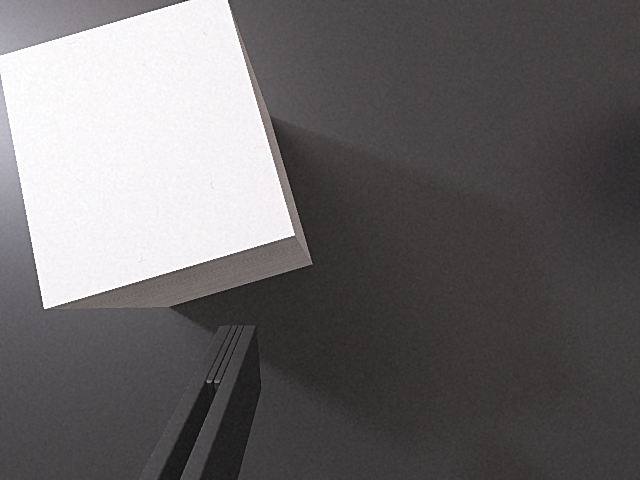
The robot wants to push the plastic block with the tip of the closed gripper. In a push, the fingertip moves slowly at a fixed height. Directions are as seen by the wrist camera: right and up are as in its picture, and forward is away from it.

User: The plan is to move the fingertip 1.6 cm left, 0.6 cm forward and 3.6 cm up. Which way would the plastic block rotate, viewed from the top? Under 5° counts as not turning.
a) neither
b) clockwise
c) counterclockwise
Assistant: a

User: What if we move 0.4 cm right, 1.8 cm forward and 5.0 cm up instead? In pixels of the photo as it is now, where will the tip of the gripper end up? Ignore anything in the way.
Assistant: (265, 167)

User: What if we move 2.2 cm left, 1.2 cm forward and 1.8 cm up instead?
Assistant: (167, 280)

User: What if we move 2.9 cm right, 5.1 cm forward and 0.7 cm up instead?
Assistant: (346, 300)

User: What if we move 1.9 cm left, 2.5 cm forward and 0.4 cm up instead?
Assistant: (192, 322)

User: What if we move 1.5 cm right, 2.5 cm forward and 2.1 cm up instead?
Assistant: (304, 265)

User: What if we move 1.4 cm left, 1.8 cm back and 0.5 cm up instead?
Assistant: (153, 359)

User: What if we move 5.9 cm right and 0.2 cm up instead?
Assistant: (481, 349)
